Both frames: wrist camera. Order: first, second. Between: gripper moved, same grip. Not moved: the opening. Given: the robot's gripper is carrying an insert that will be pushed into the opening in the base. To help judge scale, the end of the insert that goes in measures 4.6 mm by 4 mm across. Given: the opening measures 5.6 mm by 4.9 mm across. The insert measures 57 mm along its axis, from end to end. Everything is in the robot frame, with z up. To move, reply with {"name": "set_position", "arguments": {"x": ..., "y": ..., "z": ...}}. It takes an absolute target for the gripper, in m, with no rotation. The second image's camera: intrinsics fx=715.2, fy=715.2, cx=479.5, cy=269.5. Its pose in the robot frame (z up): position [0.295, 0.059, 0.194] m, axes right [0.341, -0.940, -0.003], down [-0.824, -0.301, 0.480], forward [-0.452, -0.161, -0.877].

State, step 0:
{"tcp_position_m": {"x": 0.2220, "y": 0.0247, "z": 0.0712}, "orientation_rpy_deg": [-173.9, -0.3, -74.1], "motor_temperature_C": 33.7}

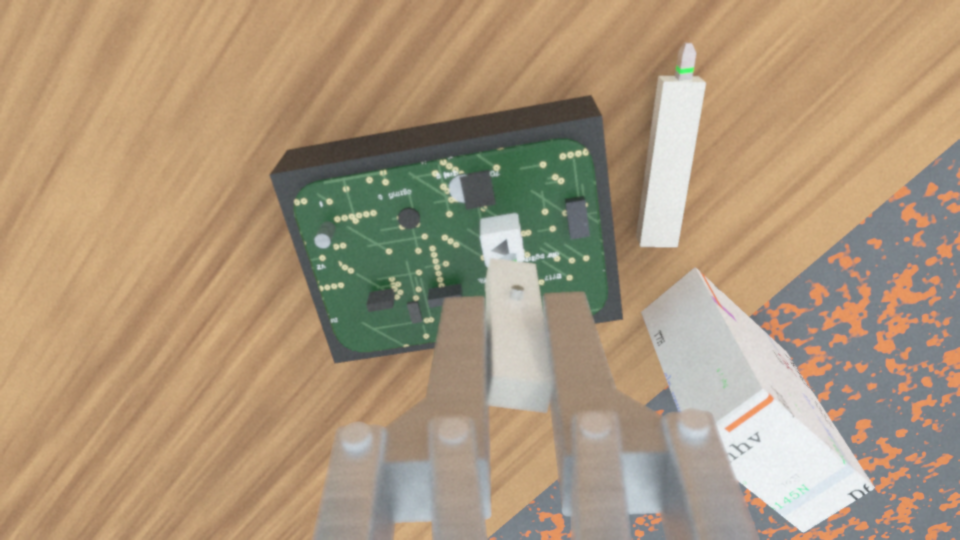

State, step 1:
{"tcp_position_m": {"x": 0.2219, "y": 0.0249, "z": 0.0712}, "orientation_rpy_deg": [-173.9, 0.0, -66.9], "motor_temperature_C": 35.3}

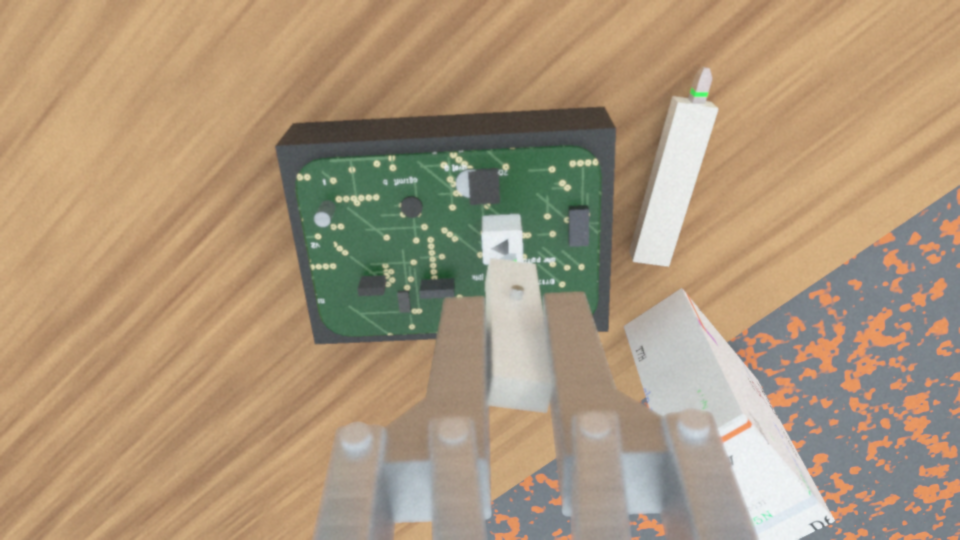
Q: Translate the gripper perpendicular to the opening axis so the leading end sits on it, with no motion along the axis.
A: {"name": "set_position", "arguments": {"x": 0.2215, "y": 0.0263, "z": 0.0712}}
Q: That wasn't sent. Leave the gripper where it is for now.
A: {"name": "set_position", "arguments": {"x": 0.2219, "y": 0.0249, "z": 0.0712}}
